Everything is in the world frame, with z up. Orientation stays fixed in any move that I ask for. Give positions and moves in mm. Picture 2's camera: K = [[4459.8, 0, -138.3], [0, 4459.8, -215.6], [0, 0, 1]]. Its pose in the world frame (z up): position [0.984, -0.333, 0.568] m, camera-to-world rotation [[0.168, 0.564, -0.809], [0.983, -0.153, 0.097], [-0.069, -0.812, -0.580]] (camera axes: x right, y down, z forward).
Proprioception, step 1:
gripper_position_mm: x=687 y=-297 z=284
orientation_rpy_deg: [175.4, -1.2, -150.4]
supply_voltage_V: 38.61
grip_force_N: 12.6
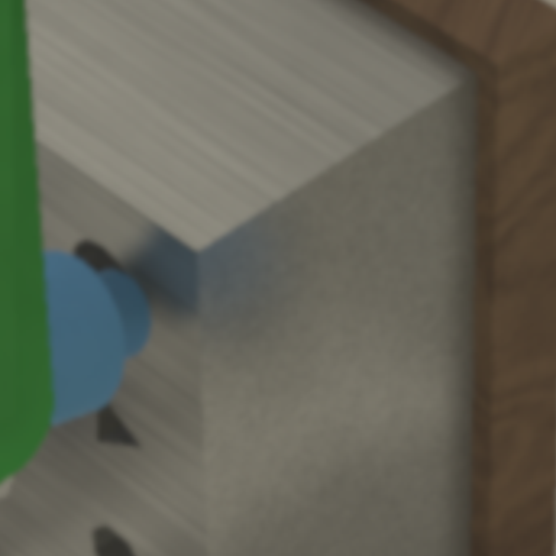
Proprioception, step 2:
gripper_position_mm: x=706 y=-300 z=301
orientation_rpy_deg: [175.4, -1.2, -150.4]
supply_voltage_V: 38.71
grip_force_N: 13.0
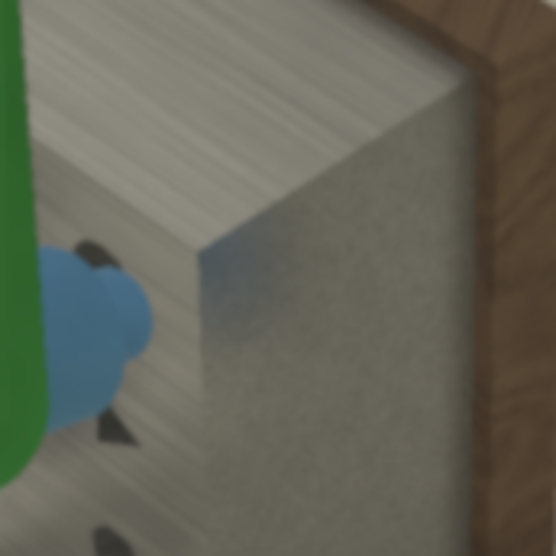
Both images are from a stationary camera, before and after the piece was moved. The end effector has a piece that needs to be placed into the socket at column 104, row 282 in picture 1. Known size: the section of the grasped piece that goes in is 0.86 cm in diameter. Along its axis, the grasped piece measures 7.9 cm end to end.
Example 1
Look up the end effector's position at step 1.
x=687 y=-297 z=284
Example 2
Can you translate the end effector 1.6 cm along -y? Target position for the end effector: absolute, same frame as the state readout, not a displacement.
x=706 y=-316 z=301
